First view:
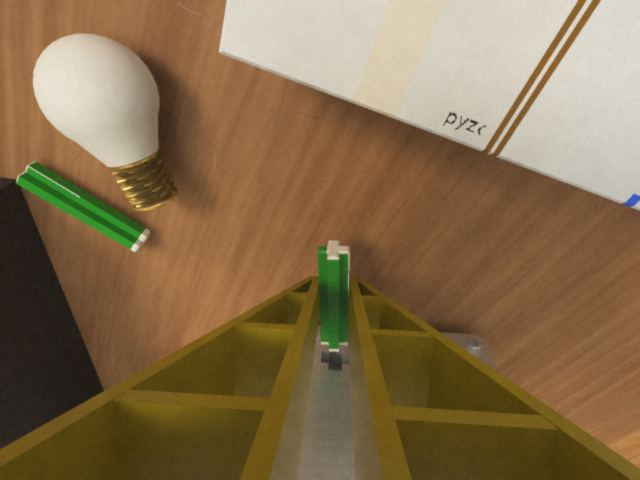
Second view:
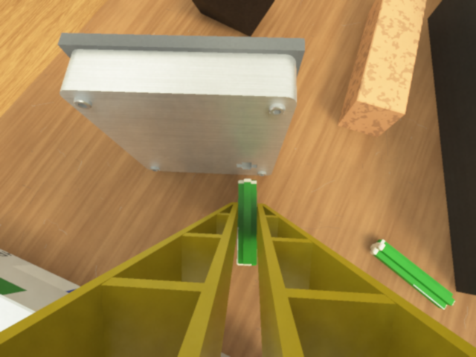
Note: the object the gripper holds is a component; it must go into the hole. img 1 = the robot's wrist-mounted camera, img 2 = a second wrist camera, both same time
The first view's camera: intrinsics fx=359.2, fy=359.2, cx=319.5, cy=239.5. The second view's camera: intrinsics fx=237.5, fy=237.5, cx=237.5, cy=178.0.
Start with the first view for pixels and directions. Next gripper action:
Tilt the component's rear end 2° right, pivoting on its tip. Shift the component 0.7 mm right and 0.7 mm to the near side. Then guide it straight in.
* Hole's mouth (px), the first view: [335, 357]
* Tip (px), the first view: [334, 342]
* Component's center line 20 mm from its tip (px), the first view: [334, 300]
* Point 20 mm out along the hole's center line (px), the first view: [337, 318]
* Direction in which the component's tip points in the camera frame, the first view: [0.03, 0.83, 0.56]
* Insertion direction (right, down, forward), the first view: [-0.01, 0.83, 0.56]
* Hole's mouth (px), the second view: [246, 166]
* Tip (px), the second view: [247, 180]
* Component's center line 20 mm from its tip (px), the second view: [247, 220]
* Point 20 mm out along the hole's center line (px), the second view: [245, 204]
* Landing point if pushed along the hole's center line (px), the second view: [248, 166]
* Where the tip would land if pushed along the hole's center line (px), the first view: [333, 356]
